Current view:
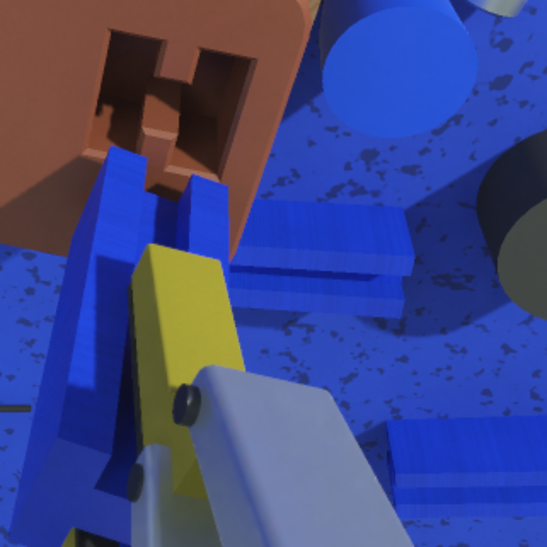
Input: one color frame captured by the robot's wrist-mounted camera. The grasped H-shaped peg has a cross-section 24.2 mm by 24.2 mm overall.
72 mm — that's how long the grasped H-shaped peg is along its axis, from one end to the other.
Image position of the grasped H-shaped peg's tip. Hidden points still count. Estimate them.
(147, 212)

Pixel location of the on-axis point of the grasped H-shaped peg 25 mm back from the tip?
(138, 294)

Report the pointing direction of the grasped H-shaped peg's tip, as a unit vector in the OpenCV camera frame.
[0.13, -0.56, 0.82]

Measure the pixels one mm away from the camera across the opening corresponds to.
4.5

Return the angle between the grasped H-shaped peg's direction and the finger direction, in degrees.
8

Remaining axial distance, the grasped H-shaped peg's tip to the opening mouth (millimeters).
5 mm

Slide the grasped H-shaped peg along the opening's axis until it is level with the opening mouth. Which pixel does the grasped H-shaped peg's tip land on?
(149, 198)

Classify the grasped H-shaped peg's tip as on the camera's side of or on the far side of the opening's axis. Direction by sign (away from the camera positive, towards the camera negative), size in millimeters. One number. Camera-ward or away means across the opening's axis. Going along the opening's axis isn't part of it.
21

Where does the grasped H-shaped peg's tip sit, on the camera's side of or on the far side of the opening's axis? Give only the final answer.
Far side

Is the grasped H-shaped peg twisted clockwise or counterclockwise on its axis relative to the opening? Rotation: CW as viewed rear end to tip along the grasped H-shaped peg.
Clockwise
